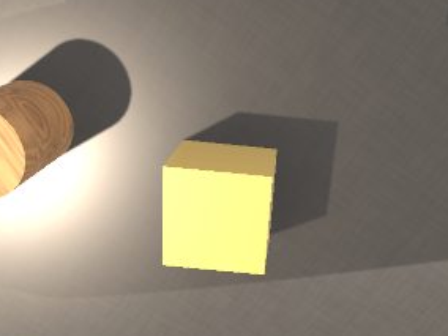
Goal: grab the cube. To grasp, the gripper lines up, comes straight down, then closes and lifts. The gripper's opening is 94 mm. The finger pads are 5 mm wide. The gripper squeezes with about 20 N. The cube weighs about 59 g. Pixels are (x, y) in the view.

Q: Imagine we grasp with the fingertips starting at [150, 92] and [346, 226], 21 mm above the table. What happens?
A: It slips out as the fingers close.
